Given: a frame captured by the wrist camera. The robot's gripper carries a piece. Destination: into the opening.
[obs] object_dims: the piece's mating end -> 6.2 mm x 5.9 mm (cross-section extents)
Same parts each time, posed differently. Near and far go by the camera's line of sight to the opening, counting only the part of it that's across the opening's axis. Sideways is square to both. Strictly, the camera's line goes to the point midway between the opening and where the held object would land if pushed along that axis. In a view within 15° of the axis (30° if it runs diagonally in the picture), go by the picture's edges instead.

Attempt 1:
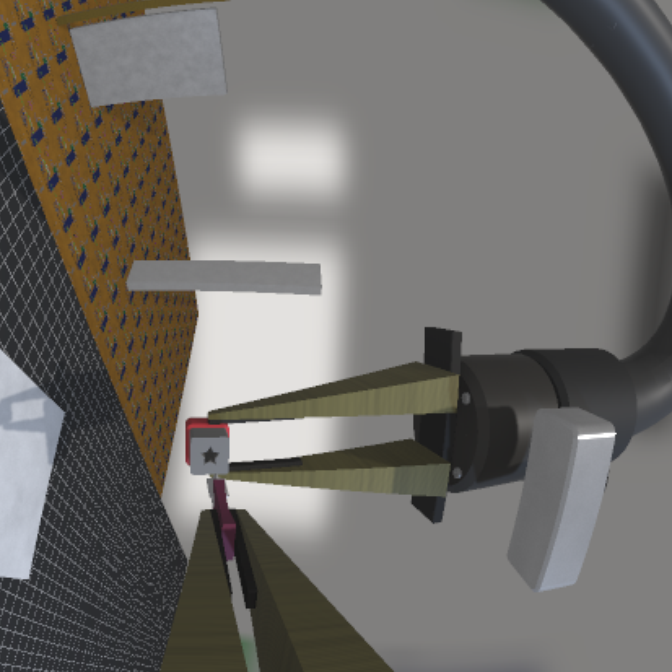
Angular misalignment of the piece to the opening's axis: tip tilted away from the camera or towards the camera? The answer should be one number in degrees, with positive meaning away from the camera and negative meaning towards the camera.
0.0
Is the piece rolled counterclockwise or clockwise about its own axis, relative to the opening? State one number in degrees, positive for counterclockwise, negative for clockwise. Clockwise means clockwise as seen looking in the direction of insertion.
0.0
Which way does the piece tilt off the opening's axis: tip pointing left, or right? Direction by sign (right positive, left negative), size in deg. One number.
0.0
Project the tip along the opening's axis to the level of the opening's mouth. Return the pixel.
[209, 456]

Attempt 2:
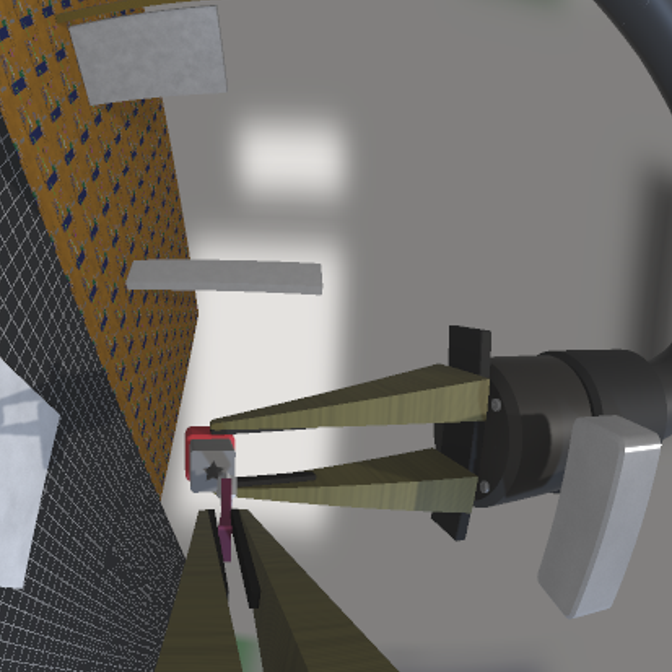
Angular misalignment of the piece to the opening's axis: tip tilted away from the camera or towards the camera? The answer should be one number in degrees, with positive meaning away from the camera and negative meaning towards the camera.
-0.3
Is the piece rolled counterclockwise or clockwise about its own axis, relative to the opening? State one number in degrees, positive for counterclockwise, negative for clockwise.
+2.8
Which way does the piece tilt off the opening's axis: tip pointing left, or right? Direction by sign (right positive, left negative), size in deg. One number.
+7.1
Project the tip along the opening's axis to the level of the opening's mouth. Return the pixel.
[226, 476]

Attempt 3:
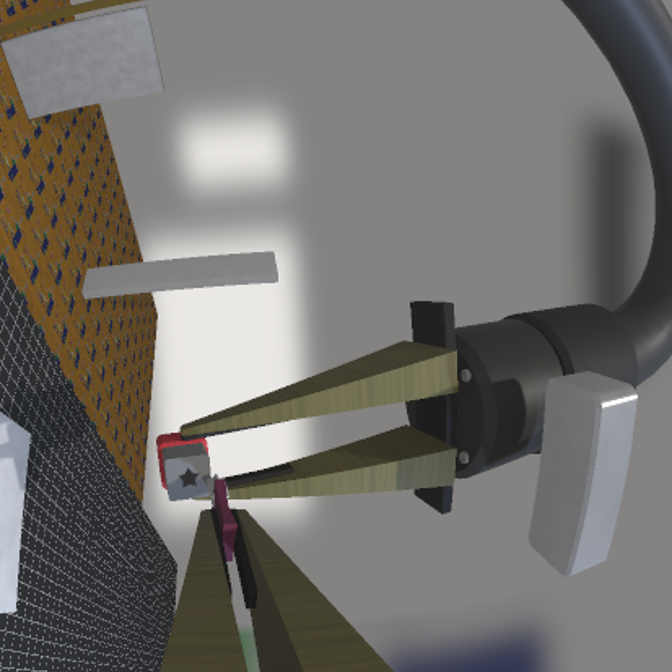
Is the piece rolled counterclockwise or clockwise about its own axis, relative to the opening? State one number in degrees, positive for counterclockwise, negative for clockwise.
-8.8
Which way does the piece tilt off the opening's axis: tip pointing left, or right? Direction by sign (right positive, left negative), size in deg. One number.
+5.0
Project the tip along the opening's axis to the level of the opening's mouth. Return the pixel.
[215, 480]

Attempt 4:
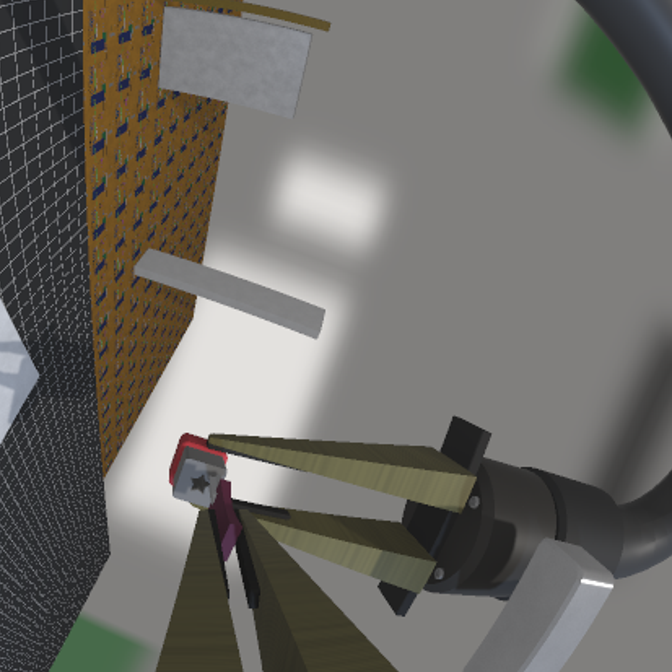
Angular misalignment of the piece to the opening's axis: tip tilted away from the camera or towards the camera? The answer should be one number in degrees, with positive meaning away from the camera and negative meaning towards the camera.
+0.2
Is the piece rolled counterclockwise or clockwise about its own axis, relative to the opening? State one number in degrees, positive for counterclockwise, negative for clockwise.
-0.5
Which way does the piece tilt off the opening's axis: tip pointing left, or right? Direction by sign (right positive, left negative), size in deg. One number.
+0.4
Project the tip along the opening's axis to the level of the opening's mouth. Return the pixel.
[216, 479]

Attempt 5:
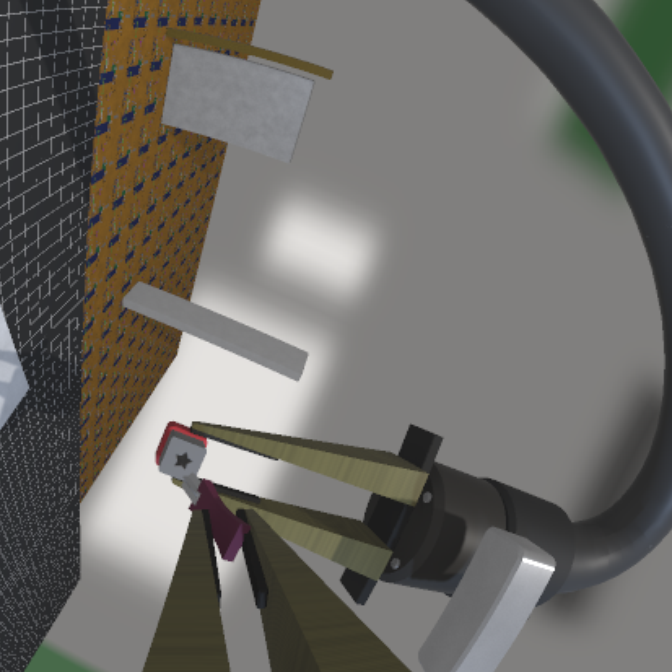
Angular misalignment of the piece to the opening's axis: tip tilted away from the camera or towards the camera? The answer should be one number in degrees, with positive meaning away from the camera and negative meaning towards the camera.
-8.5
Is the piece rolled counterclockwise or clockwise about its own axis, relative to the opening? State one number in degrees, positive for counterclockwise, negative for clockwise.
-0.6
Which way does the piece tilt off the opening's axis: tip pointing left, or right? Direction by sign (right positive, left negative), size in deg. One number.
-12.9
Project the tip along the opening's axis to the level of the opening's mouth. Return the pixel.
[184, 457]

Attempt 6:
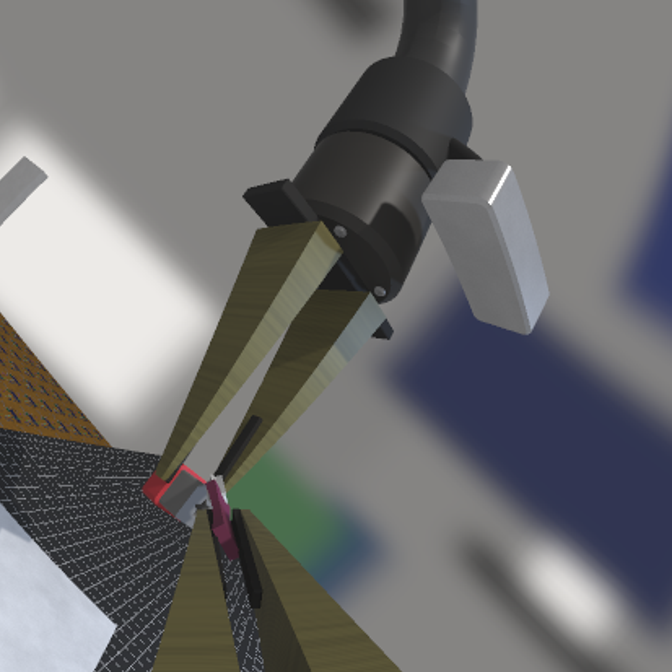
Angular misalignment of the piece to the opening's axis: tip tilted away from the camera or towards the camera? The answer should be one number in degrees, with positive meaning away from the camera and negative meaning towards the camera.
+22.7
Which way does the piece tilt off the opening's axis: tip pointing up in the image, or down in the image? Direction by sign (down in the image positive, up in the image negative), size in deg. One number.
-17.0
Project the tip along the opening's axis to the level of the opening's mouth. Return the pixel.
[211, 478]

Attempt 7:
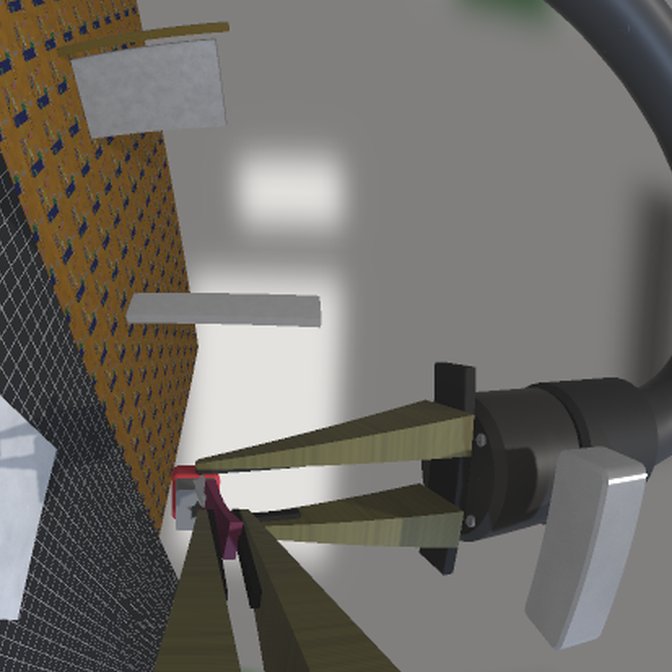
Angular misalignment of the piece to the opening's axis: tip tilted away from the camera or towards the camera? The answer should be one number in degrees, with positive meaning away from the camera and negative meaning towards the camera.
-4.3
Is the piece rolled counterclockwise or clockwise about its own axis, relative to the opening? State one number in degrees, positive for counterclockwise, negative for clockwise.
-7.2
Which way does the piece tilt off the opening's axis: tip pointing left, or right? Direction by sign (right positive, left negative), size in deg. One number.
-8.0
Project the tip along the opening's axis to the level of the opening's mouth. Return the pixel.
[200, 481]

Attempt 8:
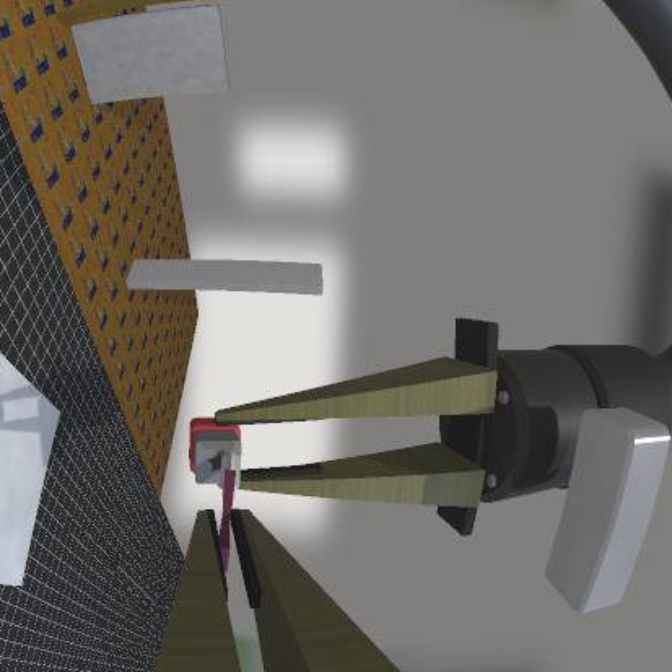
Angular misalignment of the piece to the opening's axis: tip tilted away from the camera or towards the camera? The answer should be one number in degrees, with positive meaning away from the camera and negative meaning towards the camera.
-18.5
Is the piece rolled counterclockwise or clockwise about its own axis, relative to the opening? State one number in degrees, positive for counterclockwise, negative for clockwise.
+0.3
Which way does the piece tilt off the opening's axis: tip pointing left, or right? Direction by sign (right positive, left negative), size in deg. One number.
+14.5
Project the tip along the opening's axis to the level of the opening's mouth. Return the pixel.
[230, 455]
